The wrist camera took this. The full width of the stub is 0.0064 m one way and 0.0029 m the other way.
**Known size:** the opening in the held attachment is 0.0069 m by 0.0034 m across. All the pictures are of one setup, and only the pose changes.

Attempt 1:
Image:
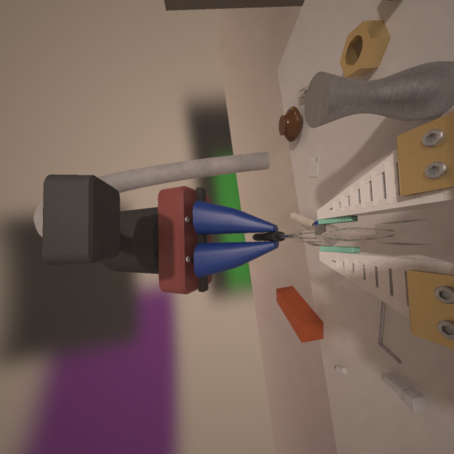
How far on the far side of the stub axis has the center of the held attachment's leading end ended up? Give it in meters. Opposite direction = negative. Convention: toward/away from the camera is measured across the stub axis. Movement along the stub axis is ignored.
0.0000
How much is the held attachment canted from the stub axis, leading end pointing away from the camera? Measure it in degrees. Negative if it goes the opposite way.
0
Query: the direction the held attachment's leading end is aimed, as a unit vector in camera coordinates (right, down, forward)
[-0.12, 0.06, 0.99]
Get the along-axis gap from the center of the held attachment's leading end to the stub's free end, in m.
0.0109 m

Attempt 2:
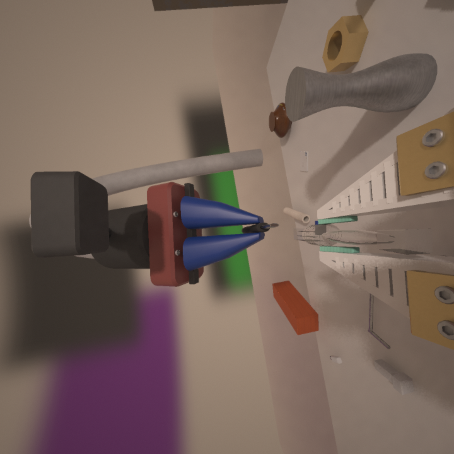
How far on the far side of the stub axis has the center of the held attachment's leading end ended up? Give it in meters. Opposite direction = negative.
+0.0093
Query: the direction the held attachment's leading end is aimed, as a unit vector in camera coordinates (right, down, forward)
[-0.12, 0.00, 0.99]
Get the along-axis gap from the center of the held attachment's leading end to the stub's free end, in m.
0.0177 m

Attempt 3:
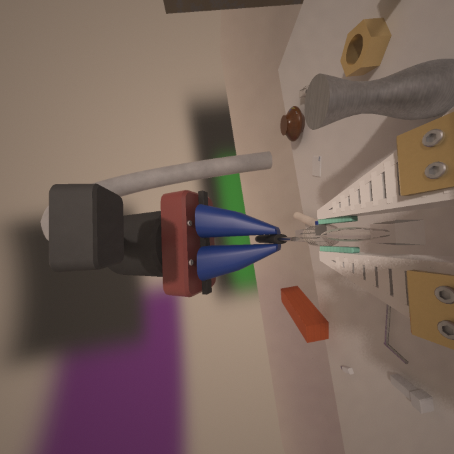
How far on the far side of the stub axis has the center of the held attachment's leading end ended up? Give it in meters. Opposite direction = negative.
+0.0004
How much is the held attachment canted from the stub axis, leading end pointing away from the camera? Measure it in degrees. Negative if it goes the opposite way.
+2
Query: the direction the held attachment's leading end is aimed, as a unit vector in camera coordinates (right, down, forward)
[-0.06, 0.06, 1.00]
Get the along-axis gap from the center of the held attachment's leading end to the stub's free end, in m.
0.0115 m

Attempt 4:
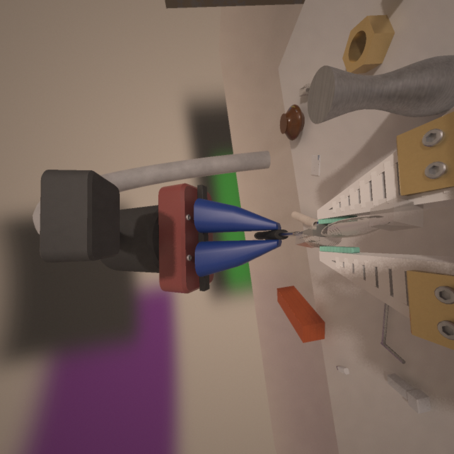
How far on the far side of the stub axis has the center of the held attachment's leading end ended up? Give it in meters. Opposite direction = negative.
-0.0001
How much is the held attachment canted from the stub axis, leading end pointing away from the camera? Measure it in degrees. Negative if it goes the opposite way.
+3
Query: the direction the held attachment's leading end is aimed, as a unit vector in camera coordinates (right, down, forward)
[-0.07, 0.18, 0.98]
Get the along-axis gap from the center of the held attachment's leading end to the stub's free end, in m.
0.0079 m

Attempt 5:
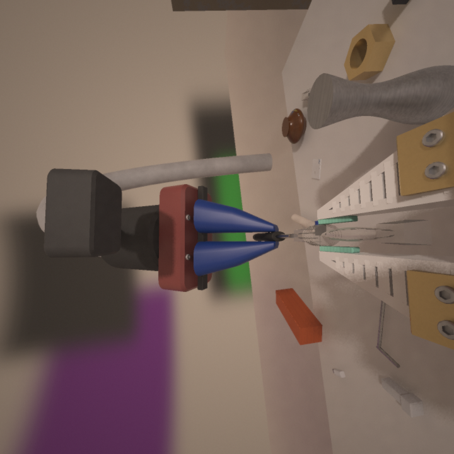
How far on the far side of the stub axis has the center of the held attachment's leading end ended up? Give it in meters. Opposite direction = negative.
+0.0001
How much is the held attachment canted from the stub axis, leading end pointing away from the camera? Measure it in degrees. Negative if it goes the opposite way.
0
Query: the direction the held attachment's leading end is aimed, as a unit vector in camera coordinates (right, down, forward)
[-0.12, 0.06, 0.99]
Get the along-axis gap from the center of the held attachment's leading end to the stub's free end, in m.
0.0114 m

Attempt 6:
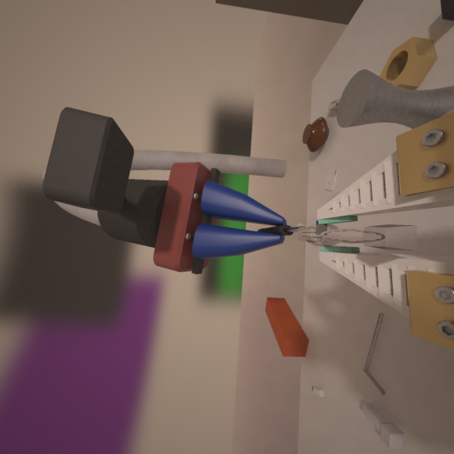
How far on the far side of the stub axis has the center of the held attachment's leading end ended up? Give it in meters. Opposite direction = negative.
-0.0007
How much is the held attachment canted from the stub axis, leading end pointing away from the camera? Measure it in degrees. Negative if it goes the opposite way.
+7
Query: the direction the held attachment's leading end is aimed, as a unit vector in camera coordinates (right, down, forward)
[0.00, 0.02, 1.00]
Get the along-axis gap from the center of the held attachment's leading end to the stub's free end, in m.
0.0036 m

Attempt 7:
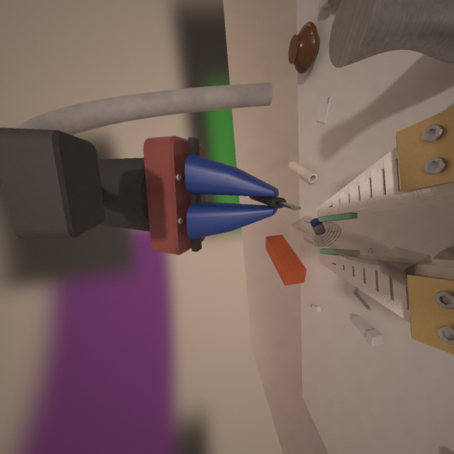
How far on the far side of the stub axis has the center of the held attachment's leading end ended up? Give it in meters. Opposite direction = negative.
+0.0048
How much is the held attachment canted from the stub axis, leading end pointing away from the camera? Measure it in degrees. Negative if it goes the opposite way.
0
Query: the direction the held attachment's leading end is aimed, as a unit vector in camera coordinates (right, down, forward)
[-0.15, -0.21, 0.97]
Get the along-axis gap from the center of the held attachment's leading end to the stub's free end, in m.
0.0034 m

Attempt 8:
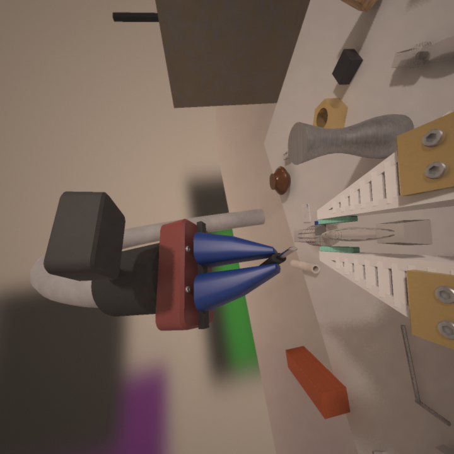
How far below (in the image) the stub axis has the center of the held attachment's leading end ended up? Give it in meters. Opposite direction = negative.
-0.0034
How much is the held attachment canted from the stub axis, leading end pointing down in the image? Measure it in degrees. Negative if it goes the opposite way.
-18
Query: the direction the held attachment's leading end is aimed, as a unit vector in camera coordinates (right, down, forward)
[-0.12, 0.06, 0.99]
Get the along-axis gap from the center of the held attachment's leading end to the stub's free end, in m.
0.0156 m
